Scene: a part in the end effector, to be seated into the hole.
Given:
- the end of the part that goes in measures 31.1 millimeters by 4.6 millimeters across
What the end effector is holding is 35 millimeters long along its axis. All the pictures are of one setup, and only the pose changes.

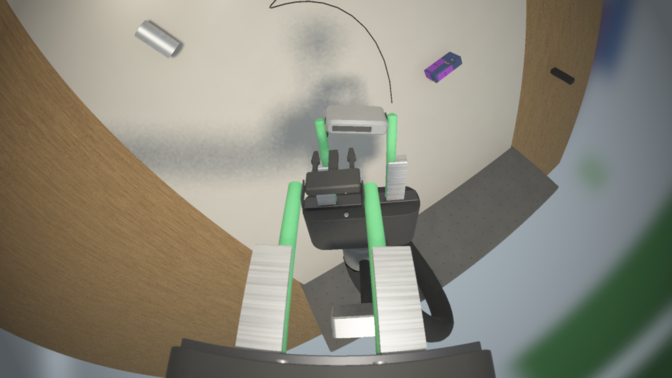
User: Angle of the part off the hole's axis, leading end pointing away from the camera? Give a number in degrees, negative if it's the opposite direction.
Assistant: -8

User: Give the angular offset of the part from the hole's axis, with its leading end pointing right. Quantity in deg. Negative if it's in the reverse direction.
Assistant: 1

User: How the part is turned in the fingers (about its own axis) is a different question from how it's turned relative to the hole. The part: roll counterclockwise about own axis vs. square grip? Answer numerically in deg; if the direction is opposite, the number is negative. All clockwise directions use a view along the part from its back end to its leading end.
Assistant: 9

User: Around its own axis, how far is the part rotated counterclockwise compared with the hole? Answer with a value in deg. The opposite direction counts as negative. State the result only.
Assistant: 9

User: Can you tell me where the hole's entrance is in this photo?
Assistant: (351, 128)

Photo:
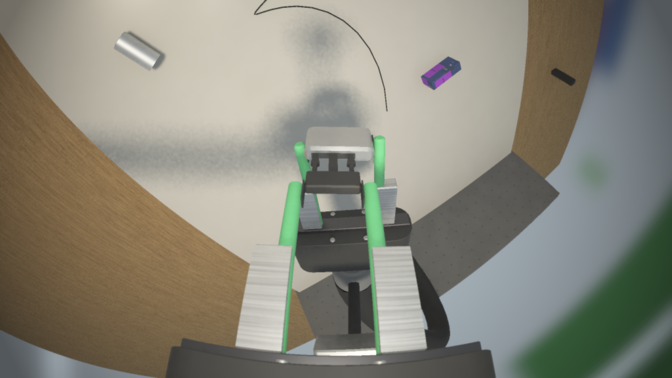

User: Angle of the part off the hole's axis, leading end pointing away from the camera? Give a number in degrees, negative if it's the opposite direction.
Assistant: 0

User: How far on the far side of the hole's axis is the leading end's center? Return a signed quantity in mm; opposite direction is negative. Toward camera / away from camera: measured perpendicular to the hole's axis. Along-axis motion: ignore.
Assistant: 0.0

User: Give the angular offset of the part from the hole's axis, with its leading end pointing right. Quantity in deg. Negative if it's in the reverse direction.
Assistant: 0

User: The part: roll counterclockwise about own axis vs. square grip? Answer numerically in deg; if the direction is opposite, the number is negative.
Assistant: 0

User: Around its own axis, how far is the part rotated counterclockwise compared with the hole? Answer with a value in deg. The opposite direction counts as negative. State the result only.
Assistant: 0

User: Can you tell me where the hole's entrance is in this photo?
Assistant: (333, 155)
